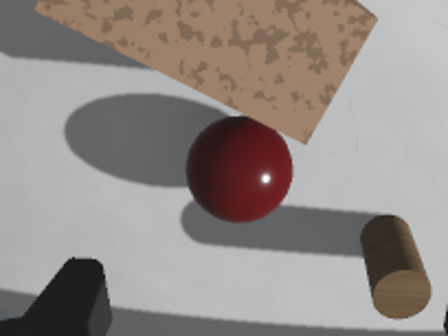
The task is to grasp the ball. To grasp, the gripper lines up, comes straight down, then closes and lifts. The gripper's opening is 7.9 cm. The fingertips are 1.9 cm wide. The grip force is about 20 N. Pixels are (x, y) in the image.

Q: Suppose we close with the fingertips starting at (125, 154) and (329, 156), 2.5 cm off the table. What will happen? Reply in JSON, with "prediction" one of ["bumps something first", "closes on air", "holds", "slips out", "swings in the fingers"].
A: {"prediction": "holds"}
